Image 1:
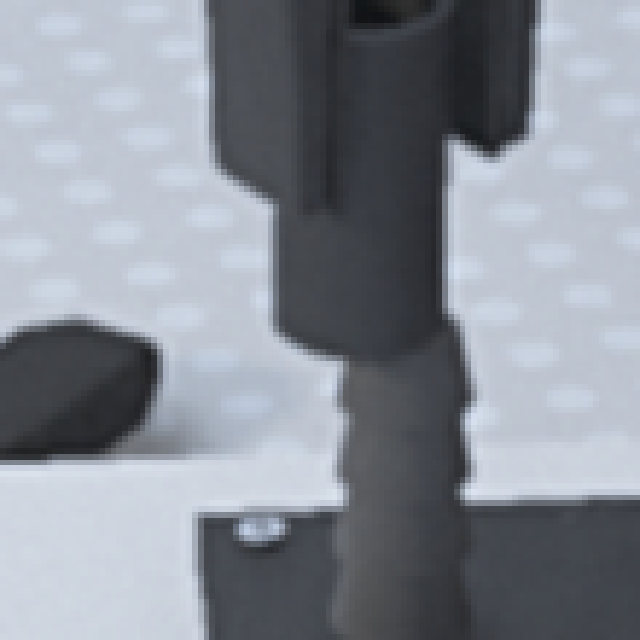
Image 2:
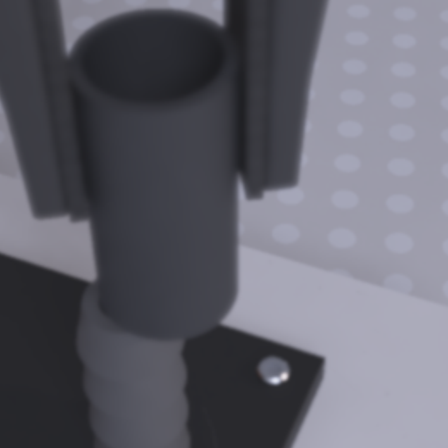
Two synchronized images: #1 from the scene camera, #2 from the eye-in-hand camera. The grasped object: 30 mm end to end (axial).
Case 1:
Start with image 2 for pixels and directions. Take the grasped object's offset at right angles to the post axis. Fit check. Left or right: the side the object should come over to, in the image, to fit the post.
Left
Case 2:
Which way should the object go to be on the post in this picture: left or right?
left
